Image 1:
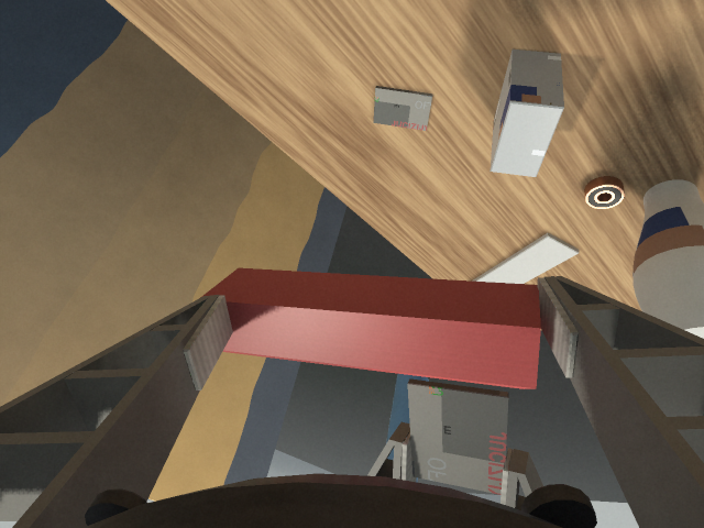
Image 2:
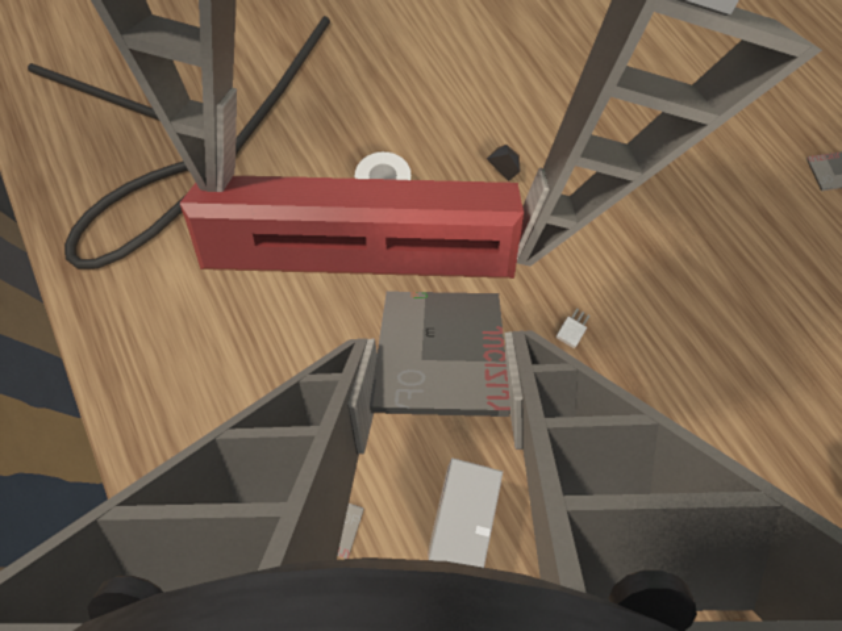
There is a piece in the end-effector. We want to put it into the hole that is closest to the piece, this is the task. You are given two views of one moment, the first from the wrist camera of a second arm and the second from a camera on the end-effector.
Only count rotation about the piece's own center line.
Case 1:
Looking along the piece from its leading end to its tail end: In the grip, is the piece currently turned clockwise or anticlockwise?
anticlockwise
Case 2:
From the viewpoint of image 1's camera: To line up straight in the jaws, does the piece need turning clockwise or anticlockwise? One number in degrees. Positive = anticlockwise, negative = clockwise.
-5
